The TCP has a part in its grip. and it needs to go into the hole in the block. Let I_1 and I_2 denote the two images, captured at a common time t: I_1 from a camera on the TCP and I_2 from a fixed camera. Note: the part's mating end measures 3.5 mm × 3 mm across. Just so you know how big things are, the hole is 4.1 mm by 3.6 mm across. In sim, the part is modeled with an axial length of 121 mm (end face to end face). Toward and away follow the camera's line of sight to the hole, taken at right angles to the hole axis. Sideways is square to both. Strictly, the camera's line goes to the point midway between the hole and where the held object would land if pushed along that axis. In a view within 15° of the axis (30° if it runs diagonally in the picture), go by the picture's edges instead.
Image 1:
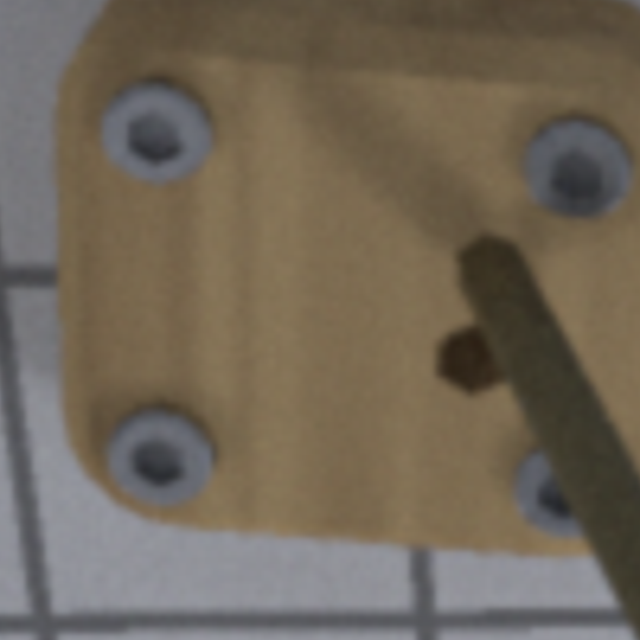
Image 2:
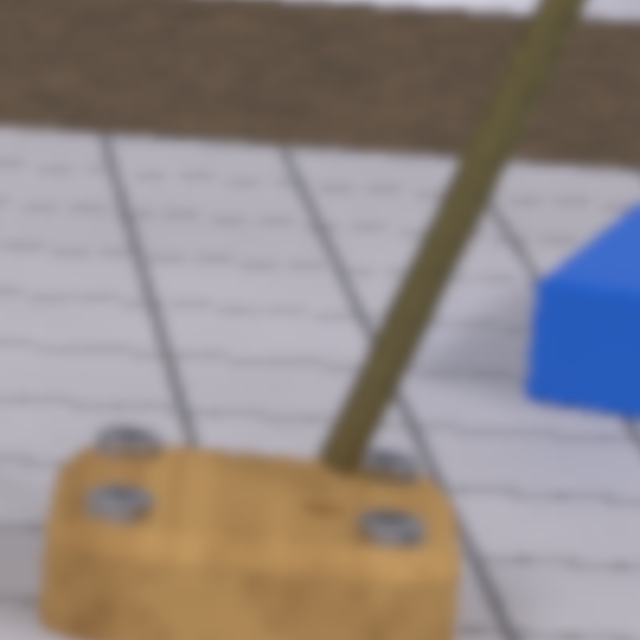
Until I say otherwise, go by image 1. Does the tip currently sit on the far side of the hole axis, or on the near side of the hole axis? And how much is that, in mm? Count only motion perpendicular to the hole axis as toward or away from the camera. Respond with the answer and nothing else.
Near side, 6 mm

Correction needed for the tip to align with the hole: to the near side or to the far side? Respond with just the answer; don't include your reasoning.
Far side

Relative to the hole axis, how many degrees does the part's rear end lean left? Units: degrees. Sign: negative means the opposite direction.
-20

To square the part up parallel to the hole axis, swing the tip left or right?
Right
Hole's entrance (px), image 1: [472, 360]
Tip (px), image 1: [487, 262]
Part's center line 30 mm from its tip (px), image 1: [637, 553]
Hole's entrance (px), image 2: [322, 509]
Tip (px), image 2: [335, 468]
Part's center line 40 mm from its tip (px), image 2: [560, 5]
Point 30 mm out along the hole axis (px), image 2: [356, 122]
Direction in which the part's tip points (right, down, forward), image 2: [-0.41, 0.90, 0.15]
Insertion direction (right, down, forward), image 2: [-0.08, 0.99, 0.13]
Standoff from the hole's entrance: 2 mm
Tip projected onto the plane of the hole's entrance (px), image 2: [333, 489]
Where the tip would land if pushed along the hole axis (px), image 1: [491, 249]
